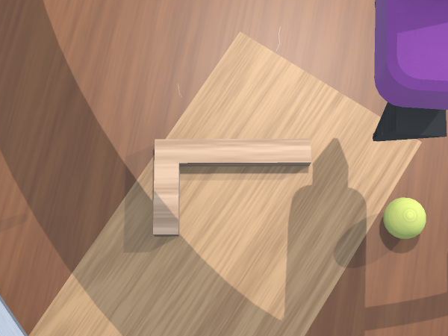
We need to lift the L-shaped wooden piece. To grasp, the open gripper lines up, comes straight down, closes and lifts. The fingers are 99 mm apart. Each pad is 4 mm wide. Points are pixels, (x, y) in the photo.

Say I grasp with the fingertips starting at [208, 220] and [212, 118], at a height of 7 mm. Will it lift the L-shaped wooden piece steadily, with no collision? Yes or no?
Yes
